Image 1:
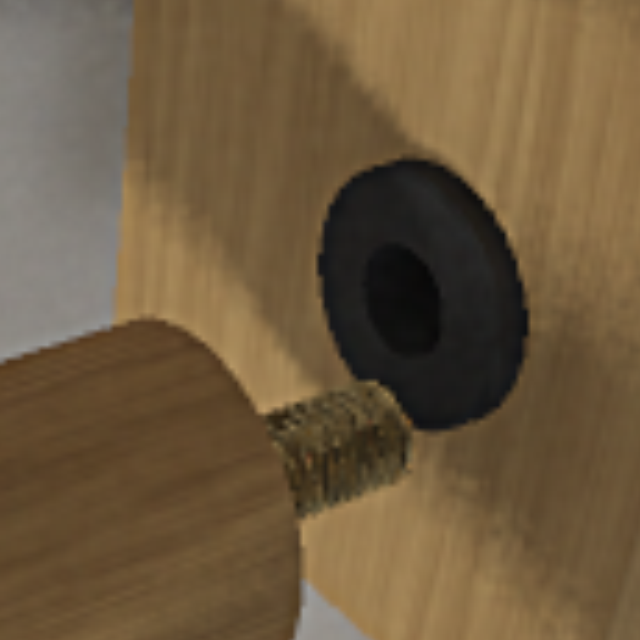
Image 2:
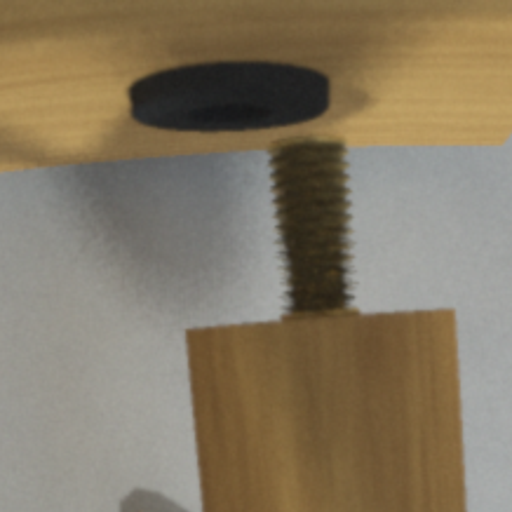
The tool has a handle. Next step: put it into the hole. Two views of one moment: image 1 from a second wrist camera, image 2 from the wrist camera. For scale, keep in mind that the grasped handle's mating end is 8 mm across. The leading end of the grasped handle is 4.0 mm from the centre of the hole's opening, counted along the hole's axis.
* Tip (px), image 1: x=381, y=430
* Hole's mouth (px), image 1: x=402, y=301
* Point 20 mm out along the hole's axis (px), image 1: x=184, y=370
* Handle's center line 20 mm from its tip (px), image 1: x=152, y=515
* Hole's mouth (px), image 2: x=230, y=113
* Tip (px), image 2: x=307, y=141
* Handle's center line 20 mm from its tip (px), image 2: x=322, y=347
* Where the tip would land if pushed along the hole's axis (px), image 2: x=305, y=101
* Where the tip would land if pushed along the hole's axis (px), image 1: x=420, y=416
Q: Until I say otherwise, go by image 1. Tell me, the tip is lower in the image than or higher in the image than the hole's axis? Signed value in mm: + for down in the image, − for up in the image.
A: 8
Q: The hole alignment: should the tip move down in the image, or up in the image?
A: Up
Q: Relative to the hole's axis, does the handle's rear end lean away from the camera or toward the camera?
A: Away
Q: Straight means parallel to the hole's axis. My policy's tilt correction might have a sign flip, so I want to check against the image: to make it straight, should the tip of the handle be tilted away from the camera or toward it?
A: The tip should be tilted away from the camera.
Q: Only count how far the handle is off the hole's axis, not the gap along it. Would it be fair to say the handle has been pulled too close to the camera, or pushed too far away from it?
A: pushed
